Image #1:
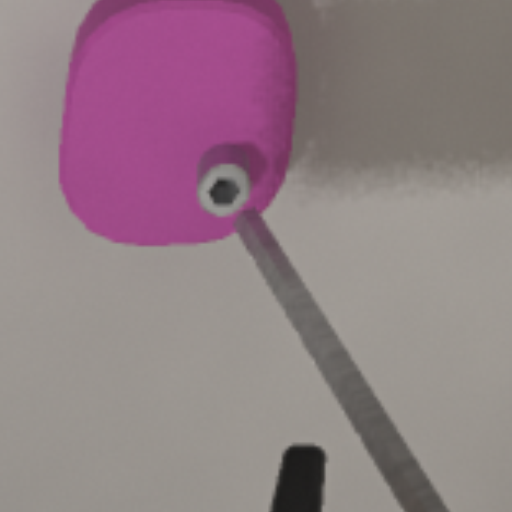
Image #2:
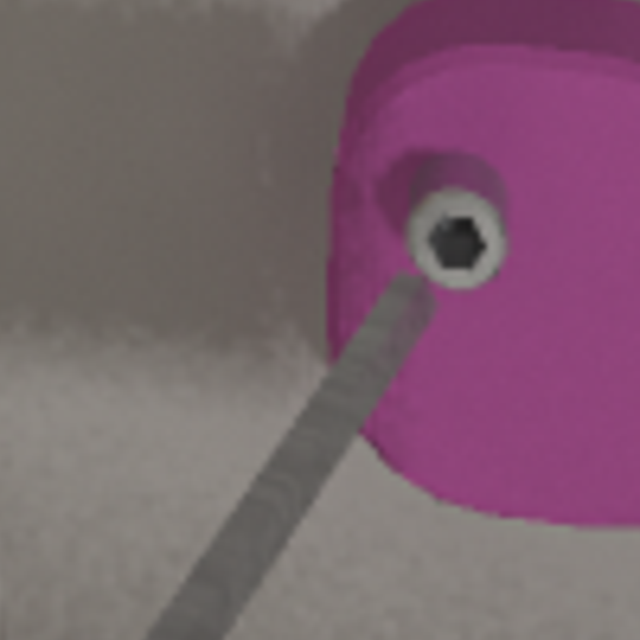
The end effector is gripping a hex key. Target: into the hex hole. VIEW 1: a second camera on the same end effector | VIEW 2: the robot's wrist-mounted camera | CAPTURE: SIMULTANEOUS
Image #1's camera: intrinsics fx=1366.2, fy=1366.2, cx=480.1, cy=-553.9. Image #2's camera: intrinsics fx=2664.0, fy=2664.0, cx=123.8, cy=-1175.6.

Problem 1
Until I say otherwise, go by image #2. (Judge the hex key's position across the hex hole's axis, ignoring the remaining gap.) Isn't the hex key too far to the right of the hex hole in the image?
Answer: No
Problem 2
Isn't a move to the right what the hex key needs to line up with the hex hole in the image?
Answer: Yes
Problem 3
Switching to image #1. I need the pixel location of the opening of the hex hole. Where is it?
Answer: (224, 191)
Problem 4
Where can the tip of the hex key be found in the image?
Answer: (246, 220)
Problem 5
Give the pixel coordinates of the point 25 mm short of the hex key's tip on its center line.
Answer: (320, 340)
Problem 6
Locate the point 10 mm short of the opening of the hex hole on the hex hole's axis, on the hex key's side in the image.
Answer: (227, 235)
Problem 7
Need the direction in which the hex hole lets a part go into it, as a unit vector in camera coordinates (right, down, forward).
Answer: [-0.22, -0.03, 0.98]
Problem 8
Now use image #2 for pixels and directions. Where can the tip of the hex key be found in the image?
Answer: (413, 297)
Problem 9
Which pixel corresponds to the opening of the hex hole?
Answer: (456, 243)
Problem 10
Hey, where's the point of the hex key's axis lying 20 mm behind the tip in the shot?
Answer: (301, 465)
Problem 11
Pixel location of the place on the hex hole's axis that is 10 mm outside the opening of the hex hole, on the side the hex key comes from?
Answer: (450, 324)
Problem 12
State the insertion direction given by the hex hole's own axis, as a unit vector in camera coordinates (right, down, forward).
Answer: [0.16, -0.01, 0.99]
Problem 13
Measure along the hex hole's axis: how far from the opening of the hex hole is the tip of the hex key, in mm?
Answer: 7.0 mm
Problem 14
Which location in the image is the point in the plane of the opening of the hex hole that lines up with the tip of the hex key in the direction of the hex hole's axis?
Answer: (419, 241)
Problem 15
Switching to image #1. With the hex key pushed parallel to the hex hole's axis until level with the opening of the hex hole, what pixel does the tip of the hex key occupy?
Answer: (243, 189)
